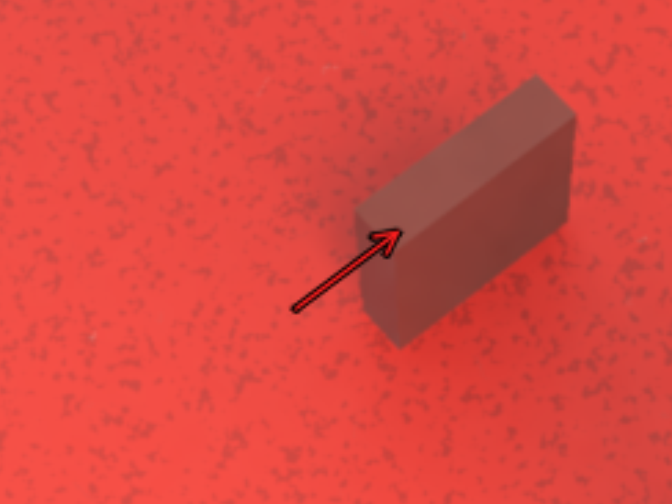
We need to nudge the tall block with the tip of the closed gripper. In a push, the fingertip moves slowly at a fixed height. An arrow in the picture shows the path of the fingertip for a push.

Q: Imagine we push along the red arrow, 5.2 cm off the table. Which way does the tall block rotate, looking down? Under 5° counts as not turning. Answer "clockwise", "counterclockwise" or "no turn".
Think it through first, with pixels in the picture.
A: The push goes from [295, 308] to [397, 232].
In the picture, it goes mostly right.
The center of mass is at [466, 215]. Projected to the push's height, it's at [466, 182].
The push's line passes through the center of mass.
Pushing right, through the center of mass, slides it with almost no turn.
Answer: no turn
